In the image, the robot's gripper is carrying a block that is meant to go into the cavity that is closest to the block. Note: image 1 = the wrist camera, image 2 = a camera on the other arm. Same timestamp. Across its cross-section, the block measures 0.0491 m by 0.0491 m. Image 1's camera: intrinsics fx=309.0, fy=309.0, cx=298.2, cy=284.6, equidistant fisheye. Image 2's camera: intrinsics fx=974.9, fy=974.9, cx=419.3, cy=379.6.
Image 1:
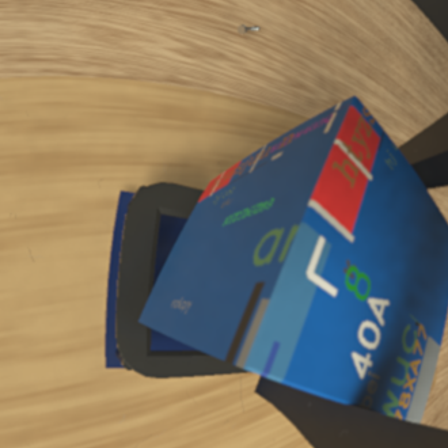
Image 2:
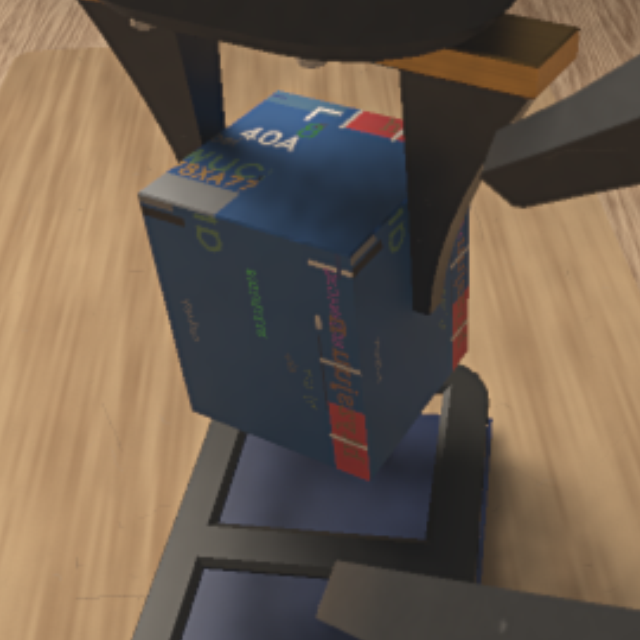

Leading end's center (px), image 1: (236, 283)
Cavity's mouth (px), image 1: (215, 286)
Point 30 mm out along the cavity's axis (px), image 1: (258, 283)
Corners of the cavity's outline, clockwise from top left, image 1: (161, 212), (270, 235), (265, 348), (151, 351)
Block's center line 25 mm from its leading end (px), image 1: (282, 281)
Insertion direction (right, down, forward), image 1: [-0.66, 0.03, 0.75]
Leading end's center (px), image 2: (334, 381)
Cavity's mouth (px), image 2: (337, 450)
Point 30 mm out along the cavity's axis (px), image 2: (329, 365)
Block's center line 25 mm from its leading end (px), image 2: (325, 300)
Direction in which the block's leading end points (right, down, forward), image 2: [0.02, 0.74, 0.68]
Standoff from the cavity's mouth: 21.8 mm
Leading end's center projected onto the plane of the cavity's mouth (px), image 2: (339, 442)
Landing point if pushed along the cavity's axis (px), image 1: (209, 285)

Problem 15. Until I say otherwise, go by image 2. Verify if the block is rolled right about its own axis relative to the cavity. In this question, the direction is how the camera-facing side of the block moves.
No

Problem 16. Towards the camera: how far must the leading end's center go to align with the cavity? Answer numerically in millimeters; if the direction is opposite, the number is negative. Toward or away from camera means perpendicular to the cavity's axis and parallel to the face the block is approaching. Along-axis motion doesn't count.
3.0

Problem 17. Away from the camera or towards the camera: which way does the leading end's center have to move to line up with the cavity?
Towards

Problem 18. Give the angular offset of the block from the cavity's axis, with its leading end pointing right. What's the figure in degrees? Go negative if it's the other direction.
0.9

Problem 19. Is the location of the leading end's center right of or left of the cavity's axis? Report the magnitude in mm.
0.8 mm right

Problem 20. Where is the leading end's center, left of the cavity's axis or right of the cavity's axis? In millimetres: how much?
0.8 mm right

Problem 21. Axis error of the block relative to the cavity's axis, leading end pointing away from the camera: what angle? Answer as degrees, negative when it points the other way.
-1.0
